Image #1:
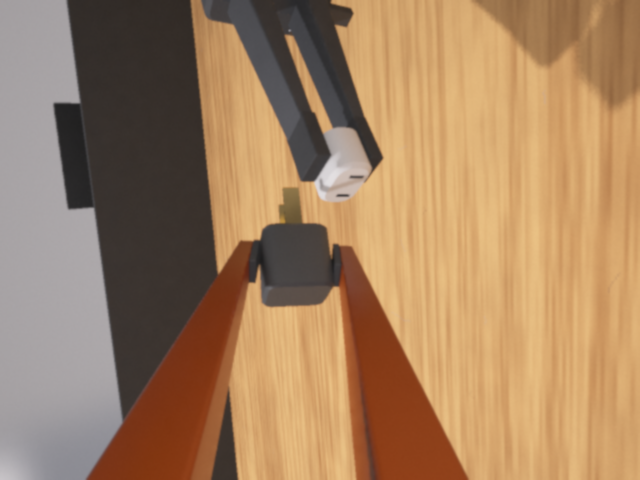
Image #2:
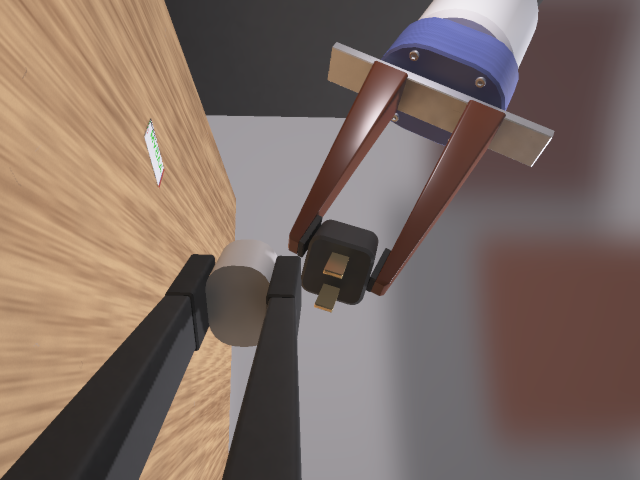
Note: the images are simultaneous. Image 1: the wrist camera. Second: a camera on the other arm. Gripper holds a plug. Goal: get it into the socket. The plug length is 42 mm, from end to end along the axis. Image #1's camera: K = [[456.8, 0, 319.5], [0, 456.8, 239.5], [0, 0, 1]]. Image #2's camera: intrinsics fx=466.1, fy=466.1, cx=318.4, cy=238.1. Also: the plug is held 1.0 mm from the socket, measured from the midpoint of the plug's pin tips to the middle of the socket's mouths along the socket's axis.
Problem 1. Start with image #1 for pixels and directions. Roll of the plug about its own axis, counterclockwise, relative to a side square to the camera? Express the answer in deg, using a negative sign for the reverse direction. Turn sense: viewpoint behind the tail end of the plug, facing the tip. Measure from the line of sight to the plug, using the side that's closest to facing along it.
-11
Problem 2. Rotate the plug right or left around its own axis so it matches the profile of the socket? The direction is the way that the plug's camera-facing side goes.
right
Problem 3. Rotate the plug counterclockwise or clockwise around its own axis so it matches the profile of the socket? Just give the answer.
clockwise
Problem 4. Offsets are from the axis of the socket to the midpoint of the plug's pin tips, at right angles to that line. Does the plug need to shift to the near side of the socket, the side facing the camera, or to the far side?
far
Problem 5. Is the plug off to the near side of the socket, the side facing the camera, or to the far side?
near
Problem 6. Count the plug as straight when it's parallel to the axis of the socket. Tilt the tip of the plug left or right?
Left
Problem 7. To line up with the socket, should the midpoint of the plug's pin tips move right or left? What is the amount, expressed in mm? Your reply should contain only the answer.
right, 24.9 mm
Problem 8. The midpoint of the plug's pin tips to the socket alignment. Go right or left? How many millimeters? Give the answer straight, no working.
right, 24.9 mm
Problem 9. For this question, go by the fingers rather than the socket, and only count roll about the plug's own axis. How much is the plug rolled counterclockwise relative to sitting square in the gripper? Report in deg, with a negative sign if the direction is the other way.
-7
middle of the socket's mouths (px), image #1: (349,186)
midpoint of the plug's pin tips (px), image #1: (288,196)
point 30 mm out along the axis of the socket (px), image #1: (374,248)
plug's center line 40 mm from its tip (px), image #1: (296,291)
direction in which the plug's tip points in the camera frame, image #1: [-0.11, -0.89, 0.44]
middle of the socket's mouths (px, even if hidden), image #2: (245,275)
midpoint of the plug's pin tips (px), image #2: (327,291)
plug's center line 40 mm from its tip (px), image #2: (344,252)
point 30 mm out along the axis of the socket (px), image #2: (259,239)
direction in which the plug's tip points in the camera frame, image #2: [-0.18, 0.29, -0.94]
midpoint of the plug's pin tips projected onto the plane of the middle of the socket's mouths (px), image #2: (327,293)
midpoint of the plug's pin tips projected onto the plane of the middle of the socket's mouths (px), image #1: (287,194)
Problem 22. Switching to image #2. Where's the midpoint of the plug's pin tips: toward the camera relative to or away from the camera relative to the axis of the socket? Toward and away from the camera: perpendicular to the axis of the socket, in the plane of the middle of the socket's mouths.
away
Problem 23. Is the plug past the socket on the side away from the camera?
Yes
